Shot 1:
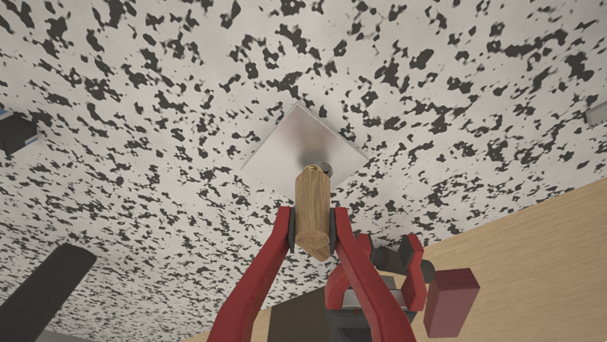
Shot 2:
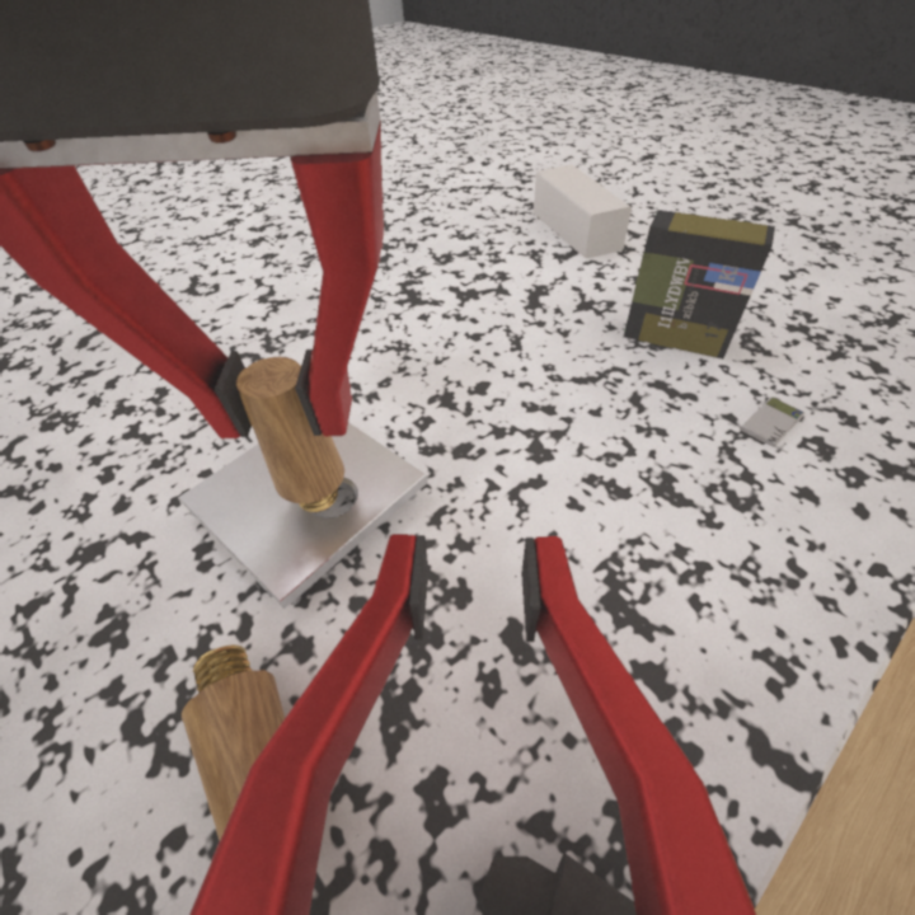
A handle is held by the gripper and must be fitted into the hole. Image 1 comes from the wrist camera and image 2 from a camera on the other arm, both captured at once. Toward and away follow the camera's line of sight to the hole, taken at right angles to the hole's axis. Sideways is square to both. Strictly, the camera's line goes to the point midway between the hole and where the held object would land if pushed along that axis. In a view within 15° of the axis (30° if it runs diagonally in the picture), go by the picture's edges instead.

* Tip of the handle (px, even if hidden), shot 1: (312, 172)
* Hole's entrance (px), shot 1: (319, 172)
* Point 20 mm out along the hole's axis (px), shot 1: (320, 190)
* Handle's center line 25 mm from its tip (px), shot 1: (312, 195)
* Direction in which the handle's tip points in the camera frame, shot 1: [0.04, -0.63, 0.77]
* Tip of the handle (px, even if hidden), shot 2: (318, 496)
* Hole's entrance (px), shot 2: (332, 496)
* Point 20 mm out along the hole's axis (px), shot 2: (319, 463)
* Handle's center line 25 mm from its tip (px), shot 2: (301, 454)
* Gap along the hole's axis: 0.2 mm
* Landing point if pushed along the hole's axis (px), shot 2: (318, 497)
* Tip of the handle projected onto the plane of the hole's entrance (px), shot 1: (312, 172)

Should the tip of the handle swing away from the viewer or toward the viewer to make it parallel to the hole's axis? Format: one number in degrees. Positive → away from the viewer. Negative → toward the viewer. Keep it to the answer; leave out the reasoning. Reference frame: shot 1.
0

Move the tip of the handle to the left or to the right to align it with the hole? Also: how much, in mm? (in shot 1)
5.4 mm right

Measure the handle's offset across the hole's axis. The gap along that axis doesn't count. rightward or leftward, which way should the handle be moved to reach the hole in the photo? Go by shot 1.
rightward

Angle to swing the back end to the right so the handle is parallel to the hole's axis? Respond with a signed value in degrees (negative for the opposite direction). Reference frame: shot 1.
0
